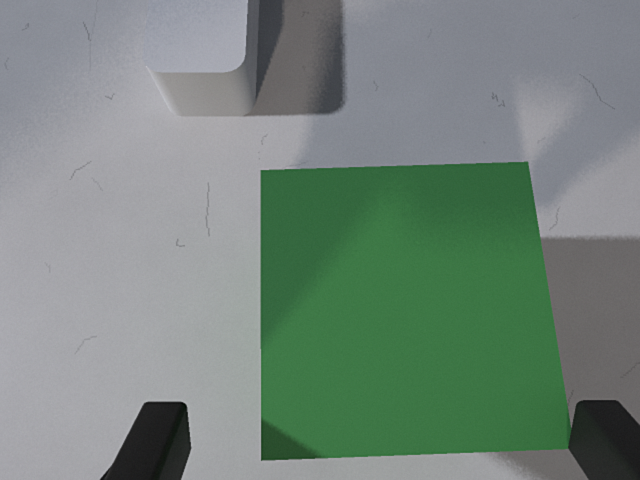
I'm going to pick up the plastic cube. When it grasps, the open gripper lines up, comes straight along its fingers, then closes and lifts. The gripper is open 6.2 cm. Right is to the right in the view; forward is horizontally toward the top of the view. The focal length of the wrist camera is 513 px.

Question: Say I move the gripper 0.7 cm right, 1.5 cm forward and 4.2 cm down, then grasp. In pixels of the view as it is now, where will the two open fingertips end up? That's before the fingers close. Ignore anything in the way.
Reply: (263, 349) and (511, 348)

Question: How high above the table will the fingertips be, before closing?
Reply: 1.3 cm

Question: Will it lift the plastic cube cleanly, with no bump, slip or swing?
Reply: Yes
